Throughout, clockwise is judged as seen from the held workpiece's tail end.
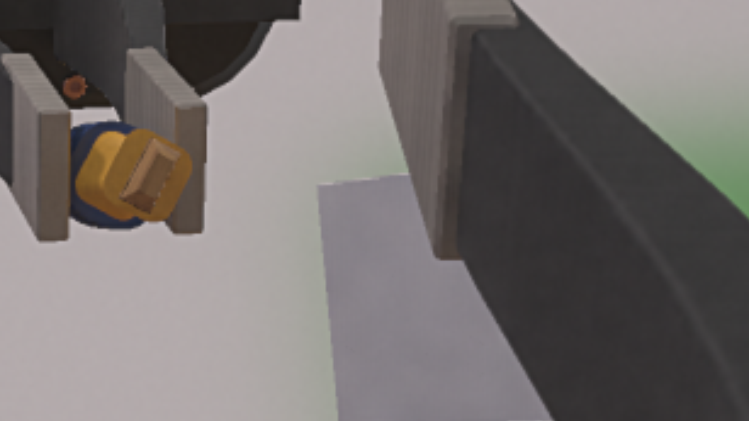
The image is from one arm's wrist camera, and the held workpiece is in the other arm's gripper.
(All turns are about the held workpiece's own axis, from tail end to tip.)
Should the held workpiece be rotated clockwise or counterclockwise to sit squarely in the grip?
clockwise
